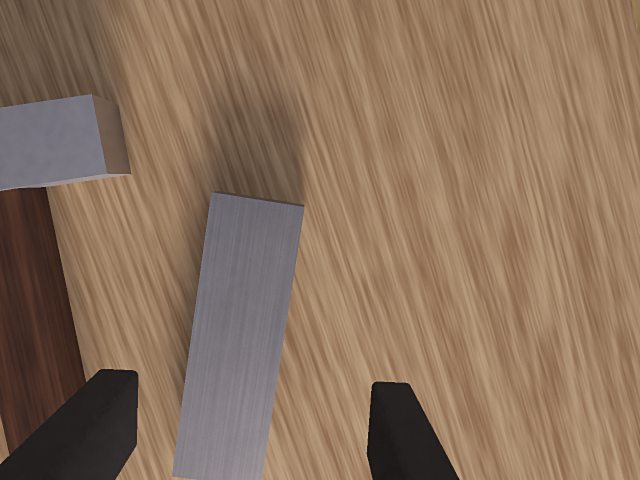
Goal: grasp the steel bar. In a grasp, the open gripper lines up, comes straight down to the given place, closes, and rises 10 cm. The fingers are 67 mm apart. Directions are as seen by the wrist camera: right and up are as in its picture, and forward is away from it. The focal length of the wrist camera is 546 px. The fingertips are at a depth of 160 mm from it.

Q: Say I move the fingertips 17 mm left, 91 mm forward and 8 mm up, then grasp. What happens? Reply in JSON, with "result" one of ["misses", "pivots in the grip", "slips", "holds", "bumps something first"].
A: {"result": "holds"}

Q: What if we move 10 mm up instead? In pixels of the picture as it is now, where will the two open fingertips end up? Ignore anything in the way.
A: (138, 373) and (368, 384)

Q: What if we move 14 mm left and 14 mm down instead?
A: (91, 455) and (321, 465)

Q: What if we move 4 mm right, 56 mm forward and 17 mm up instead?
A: (196, 320) and (365, 329)

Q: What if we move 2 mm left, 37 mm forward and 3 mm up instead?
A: (168, 368) and (354, 377)

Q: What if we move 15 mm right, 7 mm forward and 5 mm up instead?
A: (197, 383) and (416, 393)

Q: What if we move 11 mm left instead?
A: (100, 408) and (330, 418)

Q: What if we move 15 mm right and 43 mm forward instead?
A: (219, 372) and (399, 380)

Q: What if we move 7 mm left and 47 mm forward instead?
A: (160, 370) and (338, 378)
